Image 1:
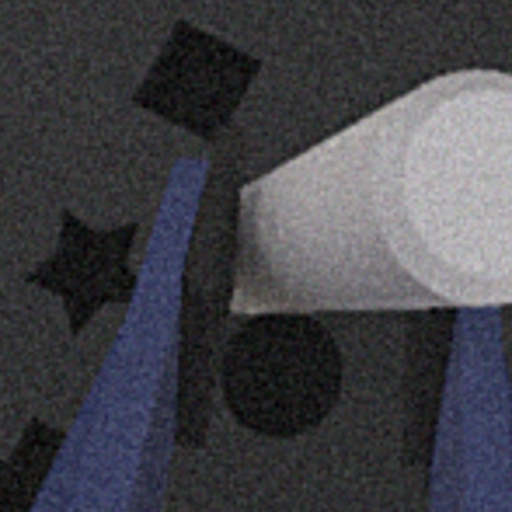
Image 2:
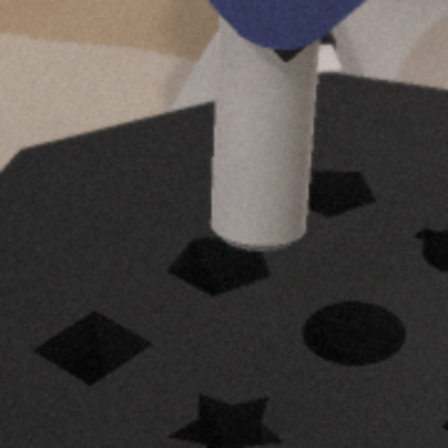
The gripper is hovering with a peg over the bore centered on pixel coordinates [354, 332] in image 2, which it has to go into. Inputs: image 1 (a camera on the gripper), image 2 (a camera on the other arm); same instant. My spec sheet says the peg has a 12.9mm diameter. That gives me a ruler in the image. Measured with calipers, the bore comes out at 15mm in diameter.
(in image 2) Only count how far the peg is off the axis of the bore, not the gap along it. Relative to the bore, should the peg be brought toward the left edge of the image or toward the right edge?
It should be brought toward the right edge.

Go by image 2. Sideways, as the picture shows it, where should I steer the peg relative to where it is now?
Further right

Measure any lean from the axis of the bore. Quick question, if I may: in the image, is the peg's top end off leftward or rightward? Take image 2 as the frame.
It is off 4.3° rightward.

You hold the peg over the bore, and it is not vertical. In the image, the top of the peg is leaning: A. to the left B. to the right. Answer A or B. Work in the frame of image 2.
B

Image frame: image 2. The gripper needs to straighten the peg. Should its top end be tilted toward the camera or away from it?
toward

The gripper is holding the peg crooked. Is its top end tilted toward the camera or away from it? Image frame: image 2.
away

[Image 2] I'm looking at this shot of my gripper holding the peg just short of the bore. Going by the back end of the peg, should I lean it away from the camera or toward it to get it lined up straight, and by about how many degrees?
Toward the camera, 11.3°
